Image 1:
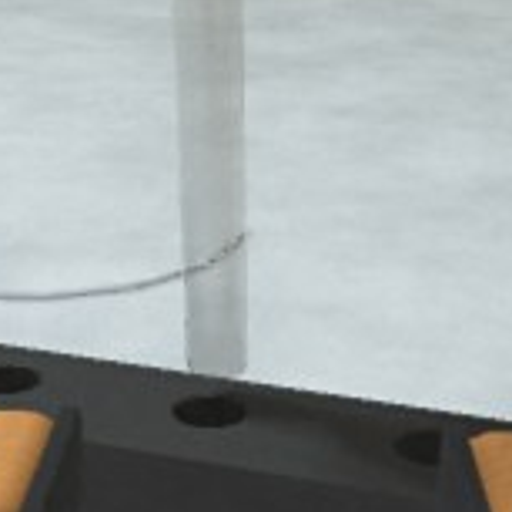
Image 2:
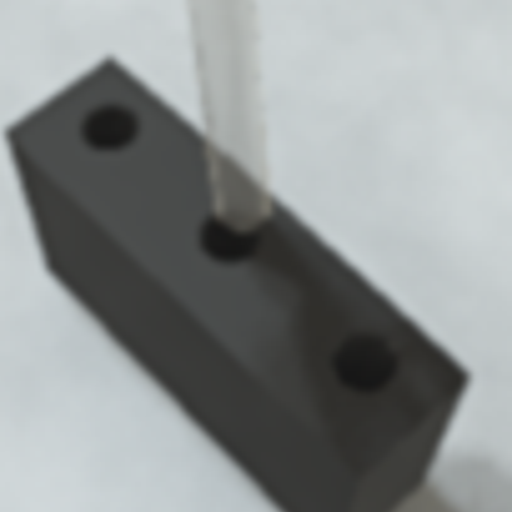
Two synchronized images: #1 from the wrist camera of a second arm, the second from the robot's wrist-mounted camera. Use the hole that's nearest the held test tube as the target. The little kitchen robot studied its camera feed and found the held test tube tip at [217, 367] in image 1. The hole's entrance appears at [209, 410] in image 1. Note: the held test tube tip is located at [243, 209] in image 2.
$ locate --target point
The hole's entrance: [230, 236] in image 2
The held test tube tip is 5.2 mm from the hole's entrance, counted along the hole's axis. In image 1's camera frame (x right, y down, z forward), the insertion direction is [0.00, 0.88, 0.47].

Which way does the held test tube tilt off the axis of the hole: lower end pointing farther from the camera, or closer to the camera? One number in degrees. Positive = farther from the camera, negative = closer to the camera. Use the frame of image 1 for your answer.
2

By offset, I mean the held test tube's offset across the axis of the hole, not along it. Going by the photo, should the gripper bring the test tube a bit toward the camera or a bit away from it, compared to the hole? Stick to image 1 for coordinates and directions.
A bit toward the camera, 2.5 mm.

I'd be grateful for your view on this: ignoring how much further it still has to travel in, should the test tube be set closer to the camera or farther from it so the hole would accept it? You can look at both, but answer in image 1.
closer

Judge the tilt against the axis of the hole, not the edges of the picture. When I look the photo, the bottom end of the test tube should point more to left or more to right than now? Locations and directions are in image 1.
left

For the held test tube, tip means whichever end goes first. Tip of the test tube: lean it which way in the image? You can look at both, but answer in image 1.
Left
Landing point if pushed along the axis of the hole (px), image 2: [243, 227]
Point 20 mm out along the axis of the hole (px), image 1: [211, 269]
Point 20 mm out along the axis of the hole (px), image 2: [228, 164]
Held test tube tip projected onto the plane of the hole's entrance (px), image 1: [217, 402]
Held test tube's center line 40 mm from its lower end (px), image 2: [226, 43]
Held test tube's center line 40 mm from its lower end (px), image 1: [209, 65]

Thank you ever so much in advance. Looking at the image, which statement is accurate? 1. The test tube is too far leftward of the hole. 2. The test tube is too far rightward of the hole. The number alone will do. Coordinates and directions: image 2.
2

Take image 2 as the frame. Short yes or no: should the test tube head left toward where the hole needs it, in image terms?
Yes
